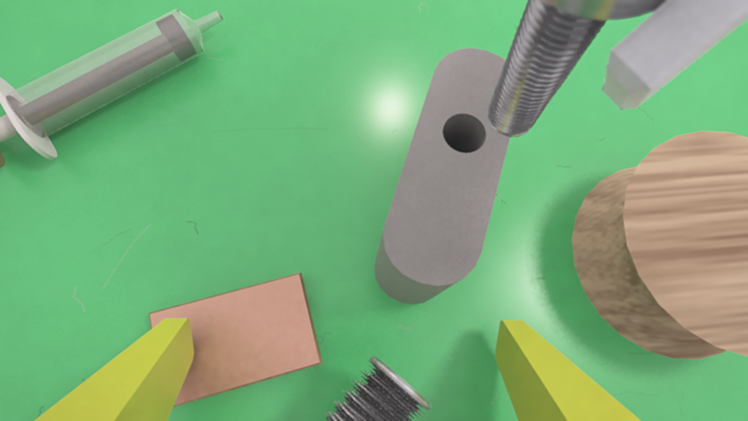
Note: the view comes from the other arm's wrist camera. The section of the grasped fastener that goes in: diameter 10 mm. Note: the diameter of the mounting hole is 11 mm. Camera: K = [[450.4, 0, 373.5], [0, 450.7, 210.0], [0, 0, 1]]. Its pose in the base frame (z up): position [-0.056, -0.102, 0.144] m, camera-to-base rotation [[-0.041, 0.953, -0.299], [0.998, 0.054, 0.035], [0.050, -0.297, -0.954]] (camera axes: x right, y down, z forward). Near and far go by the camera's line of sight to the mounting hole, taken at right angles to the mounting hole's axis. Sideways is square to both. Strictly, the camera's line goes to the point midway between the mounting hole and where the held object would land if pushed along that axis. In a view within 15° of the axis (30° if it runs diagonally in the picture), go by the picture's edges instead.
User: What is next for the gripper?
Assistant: Tilt the grasped fastener's tail end 3° to the right and 11° away from the viewer, pivoting on its tip. Move the grasped fastener 7 mm to the left and 3 mm away from the viewer. Then slide it straight in.

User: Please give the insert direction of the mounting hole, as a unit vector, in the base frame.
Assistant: [0.00, 0.00, -1.00]

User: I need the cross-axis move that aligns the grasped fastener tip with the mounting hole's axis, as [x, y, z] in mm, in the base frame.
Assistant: [-6.1, -4.6, 0.0]

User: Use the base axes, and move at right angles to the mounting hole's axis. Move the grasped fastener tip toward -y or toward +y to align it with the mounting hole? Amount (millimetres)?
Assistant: -y, 5 mm

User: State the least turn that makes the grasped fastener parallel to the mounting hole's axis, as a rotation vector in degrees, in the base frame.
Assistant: [-8, -8, 0]
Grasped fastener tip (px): (511, 114)
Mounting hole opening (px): (464, 132)
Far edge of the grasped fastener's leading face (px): (522, 95)
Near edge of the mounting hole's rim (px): (454, 149)
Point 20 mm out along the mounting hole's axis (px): (487, 88)
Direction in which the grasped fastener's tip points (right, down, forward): [0.10, 0.16, 0.98]
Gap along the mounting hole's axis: 20 mm
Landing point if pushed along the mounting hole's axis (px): (483, 156)
